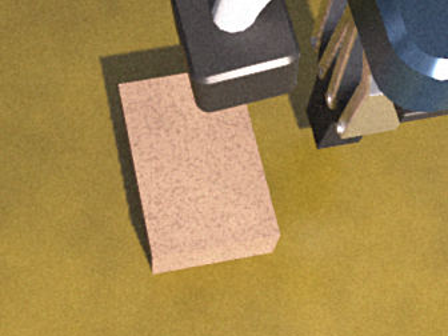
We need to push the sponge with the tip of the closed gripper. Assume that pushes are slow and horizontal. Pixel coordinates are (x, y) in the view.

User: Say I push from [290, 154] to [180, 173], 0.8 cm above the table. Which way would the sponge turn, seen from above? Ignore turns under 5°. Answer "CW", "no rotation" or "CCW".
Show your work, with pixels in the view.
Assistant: In the view, it goes mostly left.
The center of mass is at [195, 167]. Projected to the push's height, it's at [194, 171].
The push's line passes through the center of mass.
Pushing left, through the center of mass, slides it with almost no turn.
Answer: no rotation
